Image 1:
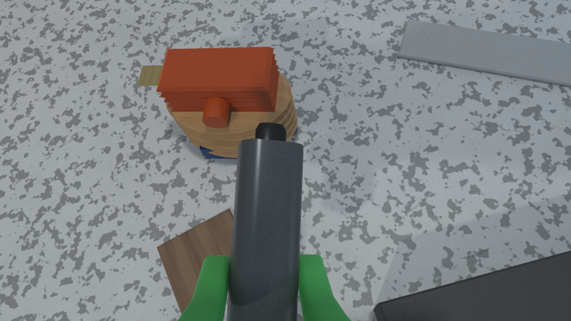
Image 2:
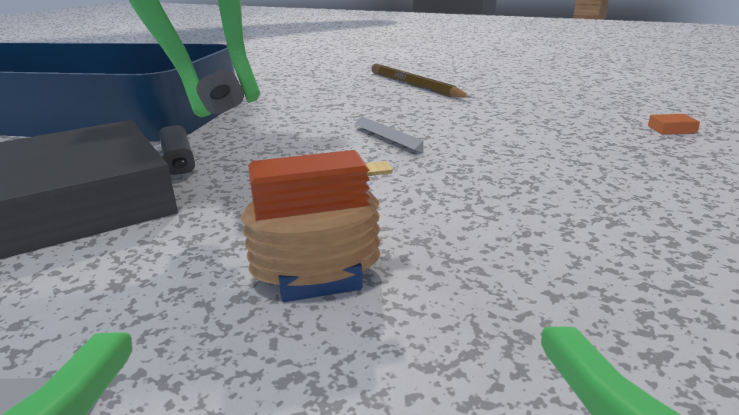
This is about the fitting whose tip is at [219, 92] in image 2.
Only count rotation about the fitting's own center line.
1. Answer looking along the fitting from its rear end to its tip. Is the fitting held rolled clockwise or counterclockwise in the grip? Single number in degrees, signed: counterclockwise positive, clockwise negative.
-9.7
